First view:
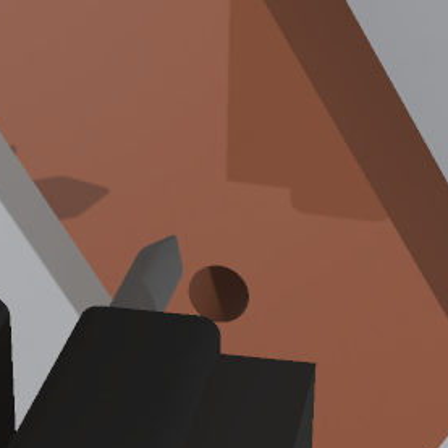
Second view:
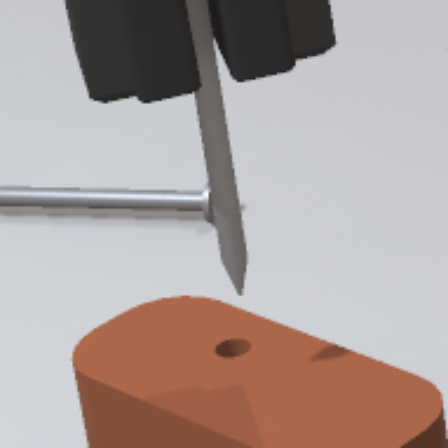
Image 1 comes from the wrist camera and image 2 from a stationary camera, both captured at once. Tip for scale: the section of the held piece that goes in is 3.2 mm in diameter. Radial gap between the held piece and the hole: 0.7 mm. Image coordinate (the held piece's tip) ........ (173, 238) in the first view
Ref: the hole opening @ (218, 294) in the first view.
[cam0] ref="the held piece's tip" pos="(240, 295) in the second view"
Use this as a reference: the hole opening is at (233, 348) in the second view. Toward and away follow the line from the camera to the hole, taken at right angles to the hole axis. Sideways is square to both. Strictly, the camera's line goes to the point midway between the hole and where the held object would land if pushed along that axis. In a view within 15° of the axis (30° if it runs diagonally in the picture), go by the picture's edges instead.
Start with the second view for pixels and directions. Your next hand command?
Tilt the held piece's rear end 3 deg toward the camera, pivoting on its tip. Shift the held piece 1.9 mm left and 8.6 mm away from the camera. Then slide it straight in.
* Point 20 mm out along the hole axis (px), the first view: (163, 408)
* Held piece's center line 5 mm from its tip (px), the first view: (158, 268)
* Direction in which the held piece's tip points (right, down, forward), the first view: [0.04, -0.55, 0.83]
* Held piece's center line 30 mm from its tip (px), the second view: (203, 62)
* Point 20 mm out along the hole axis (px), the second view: (210, 205)
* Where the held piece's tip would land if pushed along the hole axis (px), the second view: (253, 379)
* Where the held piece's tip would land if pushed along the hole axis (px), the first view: (206, 181)
